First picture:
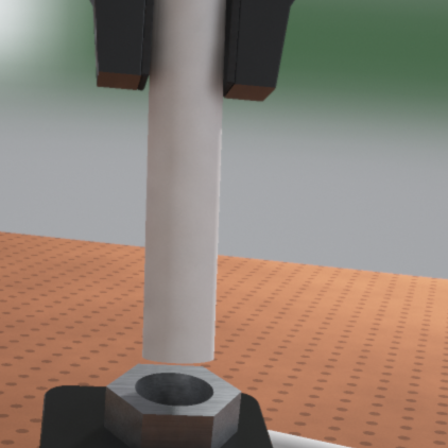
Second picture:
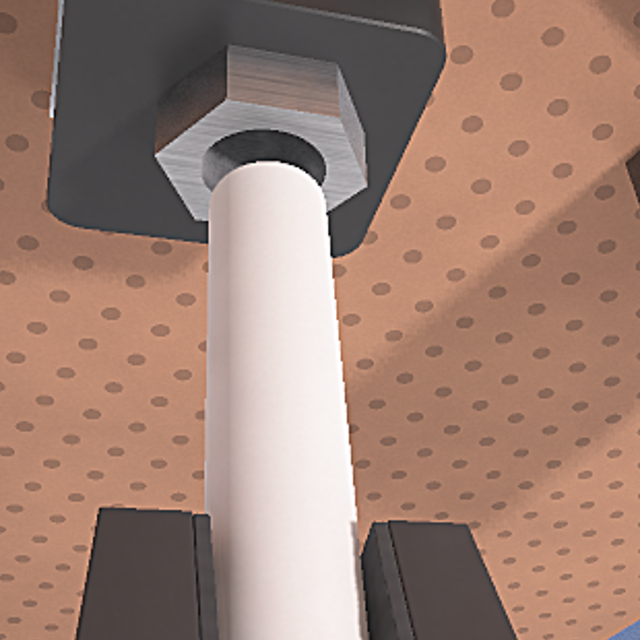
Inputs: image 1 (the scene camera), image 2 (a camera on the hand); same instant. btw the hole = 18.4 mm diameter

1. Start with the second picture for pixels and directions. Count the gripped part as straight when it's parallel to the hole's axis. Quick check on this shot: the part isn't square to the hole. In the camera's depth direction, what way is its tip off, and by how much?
Away from the camera, 14°
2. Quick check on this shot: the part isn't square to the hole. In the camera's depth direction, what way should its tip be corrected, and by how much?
Toward the camera, 14°
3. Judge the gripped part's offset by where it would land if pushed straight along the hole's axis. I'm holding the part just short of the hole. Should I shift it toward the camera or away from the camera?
I should shift it away from the camera.
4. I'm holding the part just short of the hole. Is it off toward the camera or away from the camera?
It's off toward the camera.
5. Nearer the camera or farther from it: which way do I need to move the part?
Farther from it.
